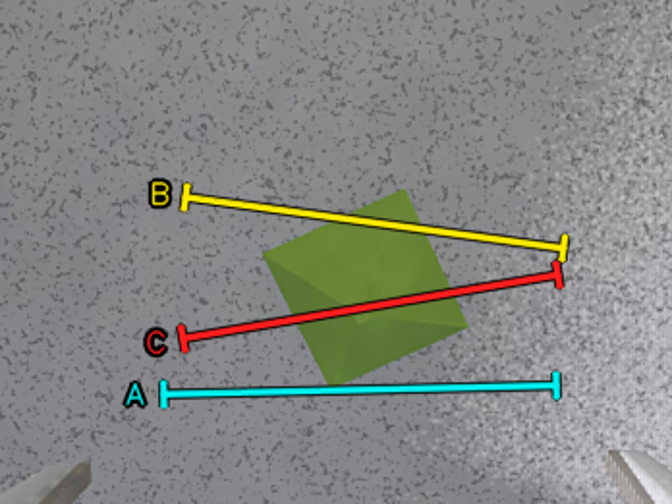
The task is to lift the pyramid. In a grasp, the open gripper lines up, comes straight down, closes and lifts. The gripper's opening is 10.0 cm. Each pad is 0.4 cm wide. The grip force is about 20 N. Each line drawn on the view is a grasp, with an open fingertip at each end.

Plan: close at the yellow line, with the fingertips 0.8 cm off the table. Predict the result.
It slips out of the fingers as they lift.
